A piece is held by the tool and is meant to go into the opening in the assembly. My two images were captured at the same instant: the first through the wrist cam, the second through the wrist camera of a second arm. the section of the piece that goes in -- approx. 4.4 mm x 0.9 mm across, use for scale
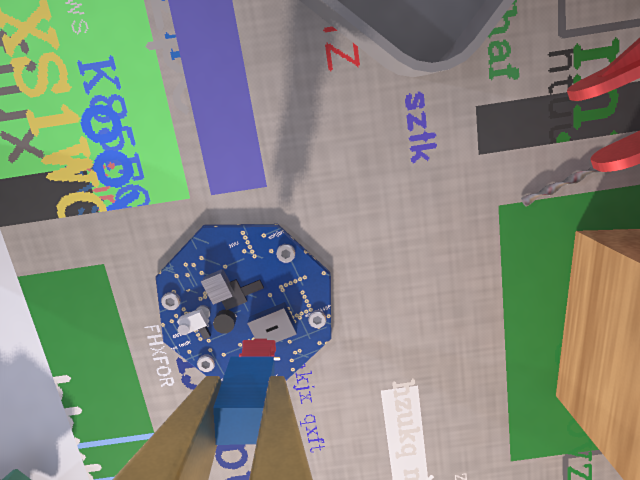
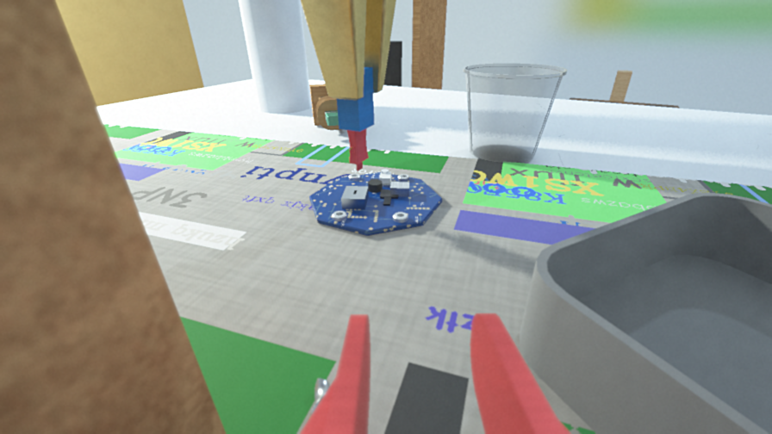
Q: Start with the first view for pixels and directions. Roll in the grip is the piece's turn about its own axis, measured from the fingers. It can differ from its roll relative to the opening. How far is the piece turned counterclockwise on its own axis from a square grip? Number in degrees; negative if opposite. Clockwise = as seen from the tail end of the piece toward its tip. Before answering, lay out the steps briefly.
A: Across its tip, its midline runs from [254, 339] to [267, 339]
Square in the fingers, that would run from [254, 339] to [267, 339]
So it's rolled about 0°
Final answer: 0
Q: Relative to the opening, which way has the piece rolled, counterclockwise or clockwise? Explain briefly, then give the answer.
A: Across its tip, its midline runs from [254, 339] to [267, 339]
Matched to the opening, that would run from [254, 341] to [266, 337]
So it's rolled about 24° clockwise
Final answer: clockwise
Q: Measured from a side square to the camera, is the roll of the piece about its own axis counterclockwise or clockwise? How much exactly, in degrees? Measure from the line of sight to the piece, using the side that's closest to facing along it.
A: counterclockwise, 13°
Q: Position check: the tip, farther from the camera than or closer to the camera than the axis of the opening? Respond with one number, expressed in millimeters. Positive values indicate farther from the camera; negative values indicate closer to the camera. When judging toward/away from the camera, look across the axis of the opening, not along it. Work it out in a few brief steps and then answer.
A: The first view: tip at [260, 339], opening at [272, 328]
The second view: tip at [359, 169], opening at [355, 192]
Let g be the gap along the axis, d the offset away from the first view's camera, and s the offset to the right in the first view
s ≈ -3.1 mm
In the first view it looks 4.3 mm out along the axis: 0.46 g + 0.89 d + 0.02 s = 4.3
In the second view it looks 10.8 mm out along the axis: 0.91 g + 0.3 d - 0.29 s = 10.8
Solving: g = 11.2 mm, d = -0.9 mm
Final answer: -0.9
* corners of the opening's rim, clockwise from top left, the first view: [265, 329], [277, 324], [278, 327], [266, 332]
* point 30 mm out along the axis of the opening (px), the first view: [262, 373]
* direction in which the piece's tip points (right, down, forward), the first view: [-0.02, -0.29, 0.96]
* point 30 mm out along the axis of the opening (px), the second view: [351, 132]
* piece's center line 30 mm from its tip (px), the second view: [355, 106]
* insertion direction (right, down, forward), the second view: [0.01, 0.88, 0.48]
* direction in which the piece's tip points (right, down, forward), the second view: [0.02, 0.87, 0.49]
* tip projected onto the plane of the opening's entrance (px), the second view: [360, 190]
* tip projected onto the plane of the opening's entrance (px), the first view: [264, 324]
